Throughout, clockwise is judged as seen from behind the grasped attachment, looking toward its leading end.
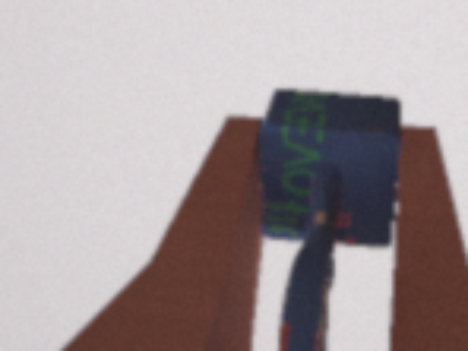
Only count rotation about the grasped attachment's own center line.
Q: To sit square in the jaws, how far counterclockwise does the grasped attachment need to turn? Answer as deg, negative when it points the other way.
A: 2
